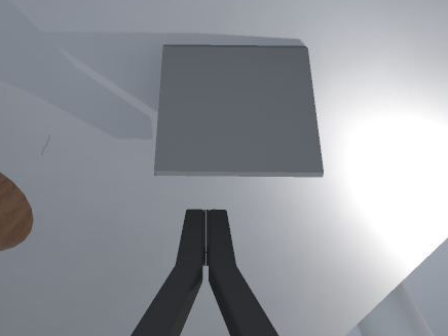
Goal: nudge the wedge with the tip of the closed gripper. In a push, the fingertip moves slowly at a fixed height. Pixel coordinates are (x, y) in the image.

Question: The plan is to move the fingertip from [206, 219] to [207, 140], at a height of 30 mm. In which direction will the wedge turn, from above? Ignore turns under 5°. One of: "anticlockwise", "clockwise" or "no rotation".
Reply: clockwise
